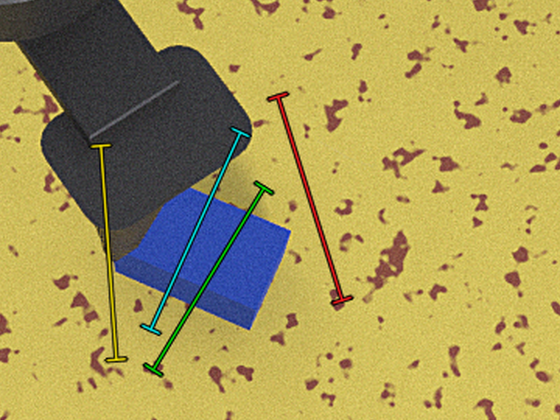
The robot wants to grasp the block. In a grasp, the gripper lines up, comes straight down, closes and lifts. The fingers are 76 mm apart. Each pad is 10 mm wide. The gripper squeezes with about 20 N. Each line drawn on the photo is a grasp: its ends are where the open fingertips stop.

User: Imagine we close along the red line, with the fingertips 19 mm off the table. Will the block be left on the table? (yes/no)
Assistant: yes
